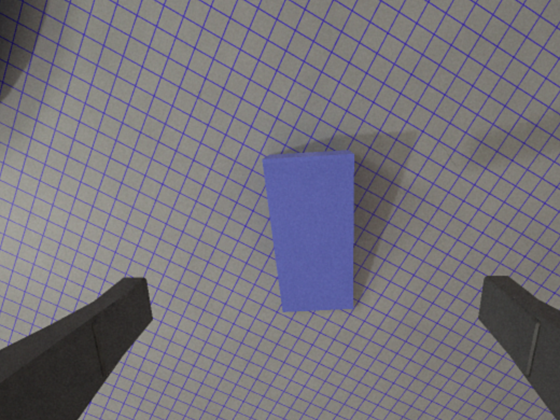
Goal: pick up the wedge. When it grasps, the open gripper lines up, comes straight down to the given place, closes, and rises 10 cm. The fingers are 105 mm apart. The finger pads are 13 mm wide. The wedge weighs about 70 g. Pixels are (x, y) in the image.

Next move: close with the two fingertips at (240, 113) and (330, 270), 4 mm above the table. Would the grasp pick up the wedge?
No.
